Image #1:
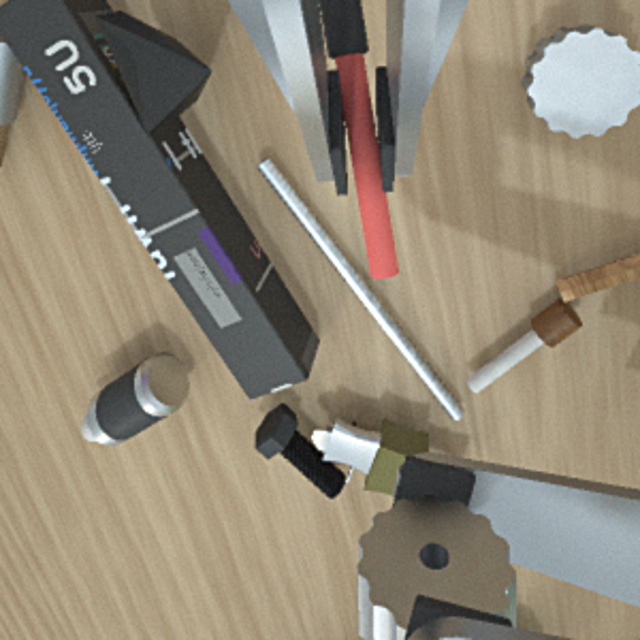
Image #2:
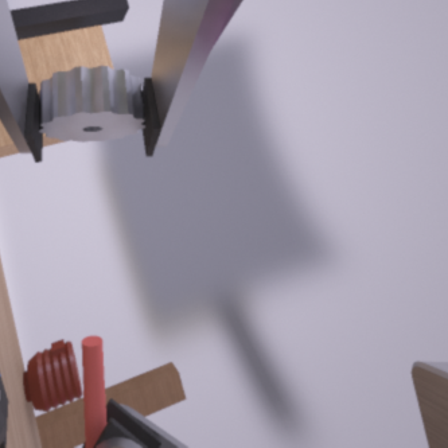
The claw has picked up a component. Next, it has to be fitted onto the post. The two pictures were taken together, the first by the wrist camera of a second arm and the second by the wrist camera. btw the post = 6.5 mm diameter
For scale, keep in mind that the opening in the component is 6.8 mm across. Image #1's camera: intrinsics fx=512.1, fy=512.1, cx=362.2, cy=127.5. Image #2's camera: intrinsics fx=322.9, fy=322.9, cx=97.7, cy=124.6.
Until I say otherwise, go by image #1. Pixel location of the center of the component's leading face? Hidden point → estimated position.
(434, 556)
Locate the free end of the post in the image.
(384, 273)
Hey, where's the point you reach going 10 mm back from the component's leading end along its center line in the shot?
(435, 597)
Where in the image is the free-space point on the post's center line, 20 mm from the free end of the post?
(398, 358)
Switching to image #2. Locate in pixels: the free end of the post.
(92, 340)
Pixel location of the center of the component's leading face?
(92, 129)
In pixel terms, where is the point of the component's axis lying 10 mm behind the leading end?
(91, 101)
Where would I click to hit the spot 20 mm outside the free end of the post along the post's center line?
(89, 271)
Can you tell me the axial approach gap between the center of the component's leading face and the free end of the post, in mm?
65.2 mm
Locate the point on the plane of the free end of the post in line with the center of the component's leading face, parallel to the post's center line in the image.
(102, 341)
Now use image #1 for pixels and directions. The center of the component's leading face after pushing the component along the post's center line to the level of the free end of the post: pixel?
(389, 278)
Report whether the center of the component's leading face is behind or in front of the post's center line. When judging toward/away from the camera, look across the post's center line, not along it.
in front
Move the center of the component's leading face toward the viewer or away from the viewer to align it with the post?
away
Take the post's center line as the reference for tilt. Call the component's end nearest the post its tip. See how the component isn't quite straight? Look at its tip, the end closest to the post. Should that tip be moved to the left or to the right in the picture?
Left
